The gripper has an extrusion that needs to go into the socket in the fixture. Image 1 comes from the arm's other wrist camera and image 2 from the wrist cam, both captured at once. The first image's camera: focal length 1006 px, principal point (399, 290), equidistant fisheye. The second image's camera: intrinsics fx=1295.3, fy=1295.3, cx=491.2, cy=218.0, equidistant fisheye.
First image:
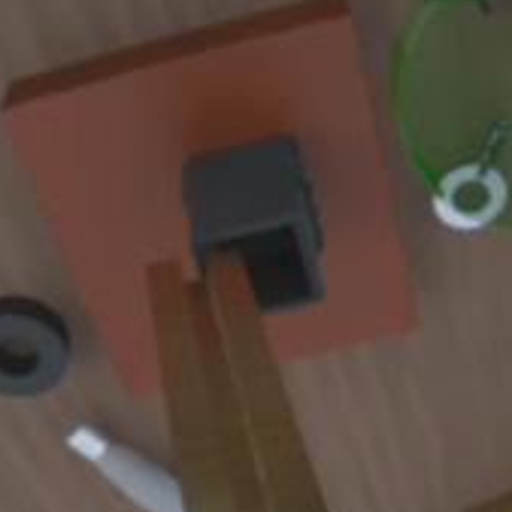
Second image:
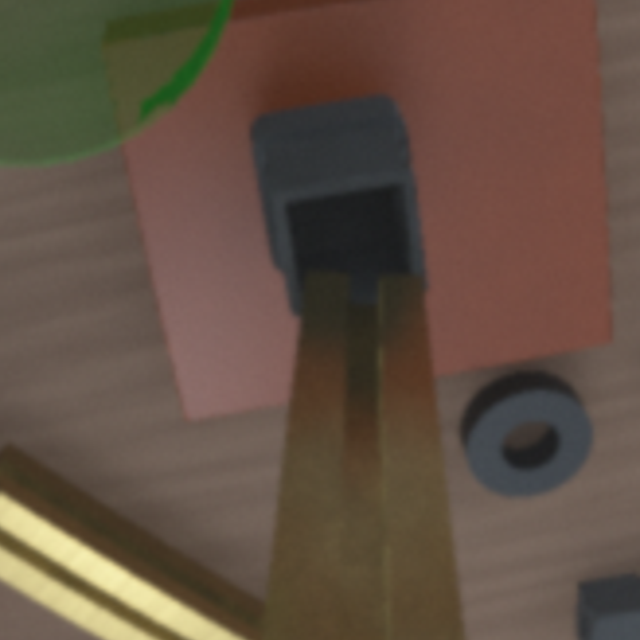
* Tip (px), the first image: (197, 297)
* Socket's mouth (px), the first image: (258, 272)
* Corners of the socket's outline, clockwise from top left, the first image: (199, 246), (292, 222), (314, 296), (226, 318)
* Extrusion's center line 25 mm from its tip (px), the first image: (211, 358)
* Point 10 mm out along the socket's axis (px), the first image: (261, 300)
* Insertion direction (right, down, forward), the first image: [-0.17, -0.60, 0.79]
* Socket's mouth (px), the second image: (351, 245)
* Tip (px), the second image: (362, 327)
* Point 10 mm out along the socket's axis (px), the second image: (358, 272)
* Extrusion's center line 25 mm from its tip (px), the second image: (361, 388)
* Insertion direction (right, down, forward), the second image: [-0.21, -0.42, 0.88]
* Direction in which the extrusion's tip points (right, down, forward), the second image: [-0.09, -0.30, 0.95]
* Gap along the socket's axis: 4.4 mm
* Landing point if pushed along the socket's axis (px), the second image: (359, 315)
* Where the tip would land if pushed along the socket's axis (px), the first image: (197, 285)
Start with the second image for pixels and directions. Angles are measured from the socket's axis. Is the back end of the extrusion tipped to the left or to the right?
left
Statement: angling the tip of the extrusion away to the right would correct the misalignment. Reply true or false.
false
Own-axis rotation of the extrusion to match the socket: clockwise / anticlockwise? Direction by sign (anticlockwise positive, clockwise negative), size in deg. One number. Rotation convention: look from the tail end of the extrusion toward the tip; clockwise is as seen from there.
+10
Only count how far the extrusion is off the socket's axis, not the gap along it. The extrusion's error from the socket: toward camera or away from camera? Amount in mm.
Away from camera, 13.7 mm.
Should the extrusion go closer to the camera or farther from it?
Closer
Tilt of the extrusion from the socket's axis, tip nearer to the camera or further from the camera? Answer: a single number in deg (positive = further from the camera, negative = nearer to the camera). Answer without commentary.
+9
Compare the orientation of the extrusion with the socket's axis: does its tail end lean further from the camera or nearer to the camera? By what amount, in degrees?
9° nearer
